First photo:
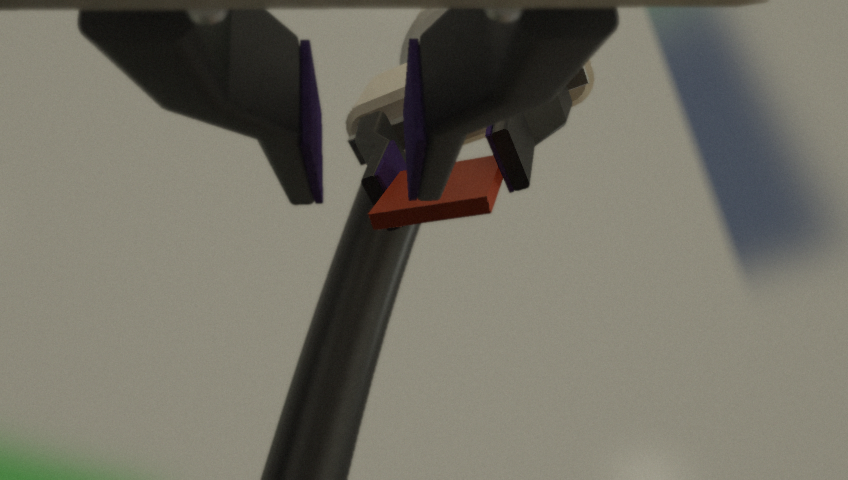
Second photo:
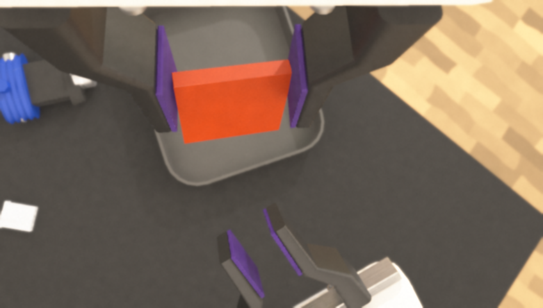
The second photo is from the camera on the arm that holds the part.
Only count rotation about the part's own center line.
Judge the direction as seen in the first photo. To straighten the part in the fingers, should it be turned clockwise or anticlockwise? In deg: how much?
Anticlockwise, 8 deg
